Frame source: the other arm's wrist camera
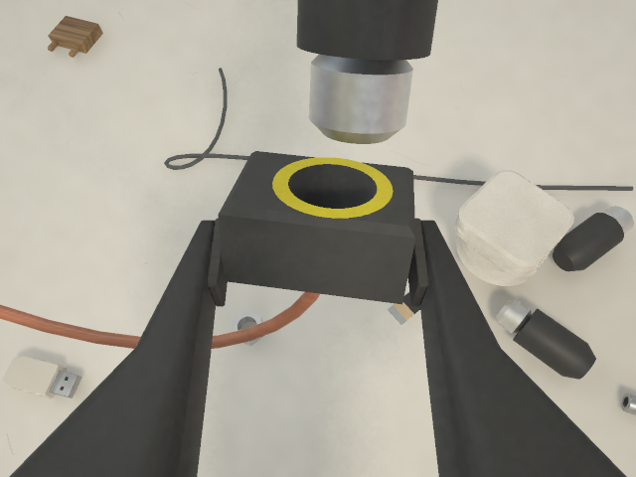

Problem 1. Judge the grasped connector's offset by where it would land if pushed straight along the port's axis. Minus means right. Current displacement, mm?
-3.4 mm
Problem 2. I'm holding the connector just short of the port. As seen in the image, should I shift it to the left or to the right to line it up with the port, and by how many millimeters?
To the left, 3.4 mm
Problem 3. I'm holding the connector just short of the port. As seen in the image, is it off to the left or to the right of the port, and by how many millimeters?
To the right, 3.4 mm
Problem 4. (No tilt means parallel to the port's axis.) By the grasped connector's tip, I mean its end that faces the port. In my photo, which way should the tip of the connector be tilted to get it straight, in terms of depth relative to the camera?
Away from the camera
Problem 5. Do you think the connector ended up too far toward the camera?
Yes
